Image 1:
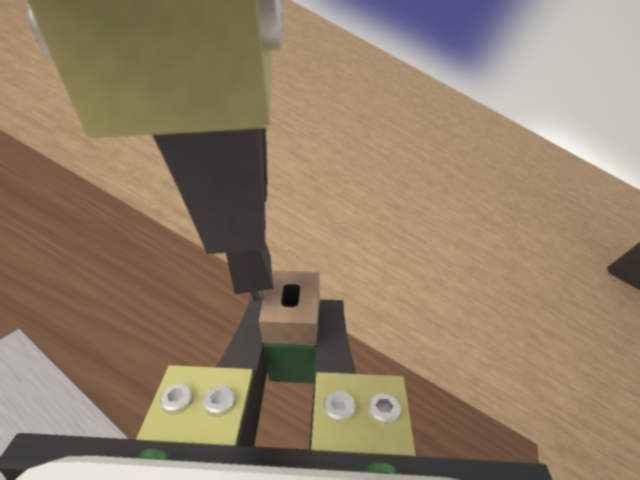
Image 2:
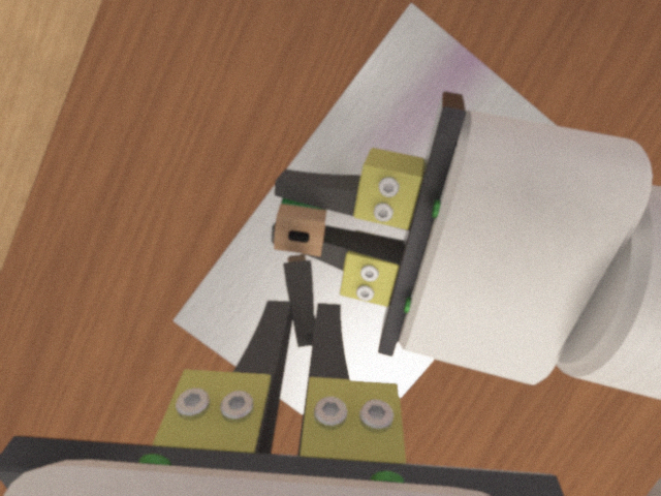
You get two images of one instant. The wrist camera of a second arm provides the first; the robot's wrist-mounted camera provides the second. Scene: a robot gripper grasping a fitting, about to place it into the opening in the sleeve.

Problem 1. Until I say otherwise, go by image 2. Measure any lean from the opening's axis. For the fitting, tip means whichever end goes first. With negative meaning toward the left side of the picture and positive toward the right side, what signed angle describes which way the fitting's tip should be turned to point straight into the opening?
+11°

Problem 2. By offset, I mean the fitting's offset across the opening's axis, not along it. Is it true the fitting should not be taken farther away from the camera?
Yes

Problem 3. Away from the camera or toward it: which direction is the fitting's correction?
Toward the camera.

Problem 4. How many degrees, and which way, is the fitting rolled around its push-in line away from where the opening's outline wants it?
10° counterclockwise.

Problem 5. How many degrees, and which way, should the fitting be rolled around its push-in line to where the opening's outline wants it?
10° clockwise.
